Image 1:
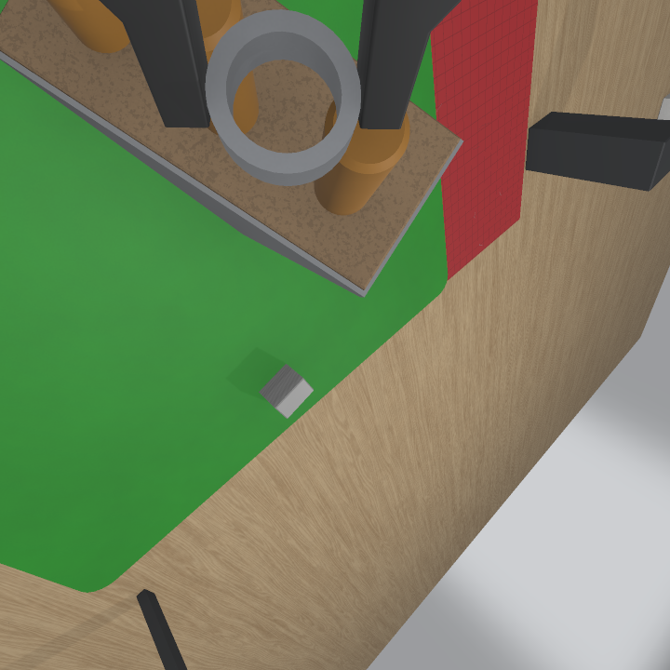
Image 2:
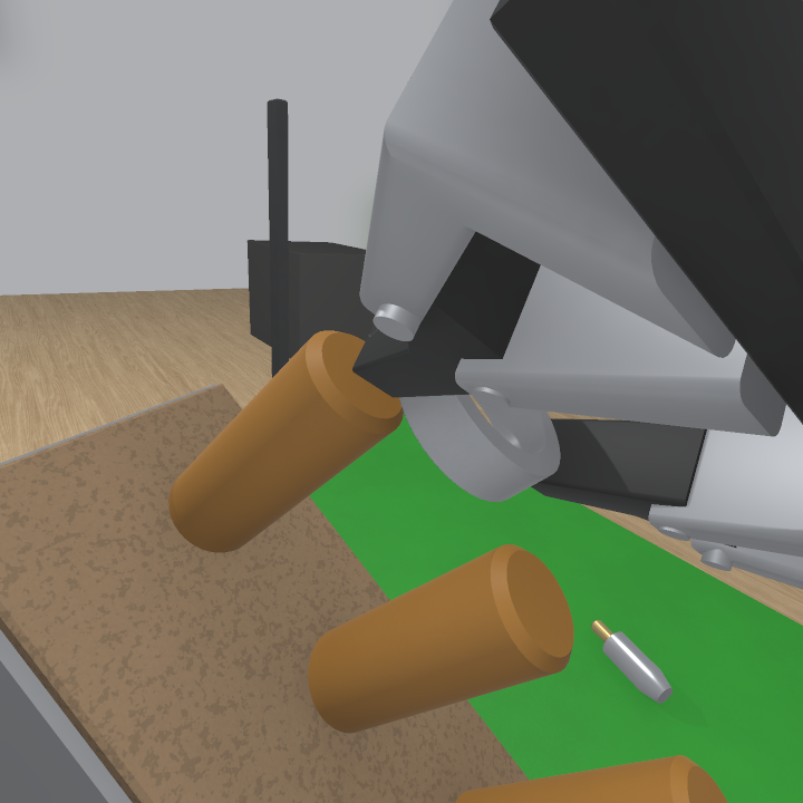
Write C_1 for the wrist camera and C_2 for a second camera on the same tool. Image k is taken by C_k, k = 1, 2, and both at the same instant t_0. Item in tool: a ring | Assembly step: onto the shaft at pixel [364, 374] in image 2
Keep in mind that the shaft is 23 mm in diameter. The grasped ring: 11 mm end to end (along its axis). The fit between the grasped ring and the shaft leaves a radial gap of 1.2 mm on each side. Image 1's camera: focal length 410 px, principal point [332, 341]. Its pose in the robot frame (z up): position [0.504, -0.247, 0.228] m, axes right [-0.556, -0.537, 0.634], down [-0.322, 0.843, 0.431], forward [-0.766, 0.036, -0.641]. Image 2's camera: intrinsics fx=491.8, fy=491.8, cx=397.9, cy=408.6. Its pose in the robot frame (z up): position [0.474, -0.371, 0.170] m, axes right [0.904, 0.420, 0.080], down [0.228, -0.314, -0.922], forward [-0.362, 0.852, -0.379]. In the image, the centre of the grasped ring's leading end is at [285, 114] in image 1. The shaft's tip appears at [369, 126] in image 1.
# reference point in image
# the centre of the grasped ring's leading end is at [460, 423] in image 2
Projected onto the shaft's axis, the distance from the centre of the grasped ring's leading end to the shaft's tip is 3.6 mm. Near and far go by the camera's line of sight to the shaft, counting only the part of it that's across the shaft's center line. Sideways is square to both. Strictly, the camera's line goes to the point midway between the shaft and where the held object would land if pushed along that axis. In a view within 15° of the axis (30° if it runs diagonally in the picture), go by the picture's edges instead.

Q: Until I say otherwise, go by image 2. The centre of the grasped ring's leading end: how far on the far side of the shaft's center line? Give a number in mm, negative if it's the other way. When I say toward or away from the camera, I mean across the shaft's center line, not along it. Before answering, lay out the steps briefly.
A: Image 2: leading end at [460, 423], shaft at [364, 374]
Image 1: leading end at [285, 114], shaft at [369, 126]
Let g be the gap along the axis, d the offset away from image 2's camera, and s the offset downward in image 2
s ≈ 18.6 mm
In image 2 it looks 7.7 mm out along the axis: 0.85 g + 0.53 d - 0.06 s = 7.7
In image 1 it looks -6.3 mm out along the axis: 0.41 g - 0.91 d + 0.12 s = -6.3
Solving: g = 3.5 mm, d = 11.0 mm
So: 11.0
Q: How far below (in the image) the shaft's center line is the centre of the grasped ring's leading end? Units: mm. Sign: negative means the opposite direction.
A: 18.6
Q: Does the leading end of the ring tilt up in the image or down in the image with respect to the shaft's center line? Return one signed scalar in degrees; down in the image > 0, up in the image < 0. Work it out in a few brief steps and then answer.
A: Leading end at [460, 423]
10 mm back along its center line: [499, 395]
If it were straight, that would be at [499, 395]
The difference has a component of 0.0 px down in the image
At about 5.32 px/mm, that's 0.0 / 5.32 = 0.0 mm
Its rear end leans asin(0.0 / 10) = 0° that way
So: 0
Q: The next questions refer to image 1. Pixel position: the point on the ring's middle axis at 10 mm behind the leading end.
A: [284, 94]
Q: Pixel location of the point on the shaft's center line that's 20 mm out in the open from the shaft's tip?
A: [386, 87]
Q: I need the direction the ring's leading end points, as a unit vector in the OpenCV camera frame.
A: [-0.10, -0.10, 0.99]
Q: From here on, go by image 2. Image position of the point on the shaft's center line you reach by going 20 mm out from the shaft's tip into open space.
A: [442, 304]
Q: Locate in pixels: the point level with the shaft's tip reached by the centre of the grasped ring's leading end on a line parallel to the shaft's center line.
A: [447, 432]
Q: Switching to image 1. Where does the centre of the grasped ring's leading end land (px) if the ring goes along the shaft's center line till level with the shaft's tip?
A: [285, 120]
